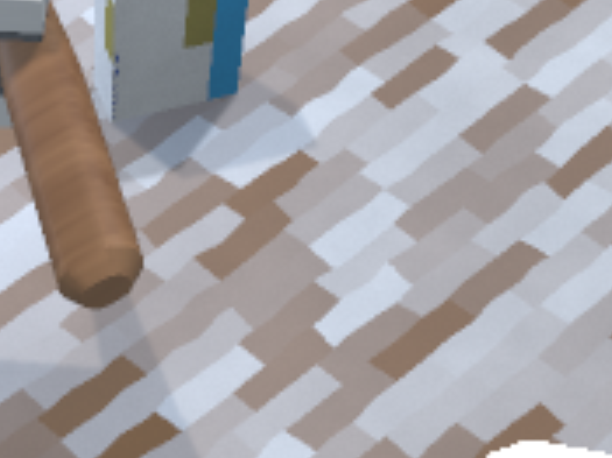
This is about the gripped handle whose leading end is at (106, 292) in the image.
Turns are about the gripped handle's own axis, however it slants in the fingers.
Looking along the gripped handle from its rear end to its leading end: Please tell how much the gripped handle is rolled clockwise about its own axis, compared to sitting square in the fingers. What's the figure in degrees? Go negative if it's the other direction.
29.6

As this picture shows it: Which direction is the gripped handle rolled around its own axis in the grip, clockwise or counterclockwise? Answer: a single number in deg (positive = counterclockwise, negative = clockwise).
29.6
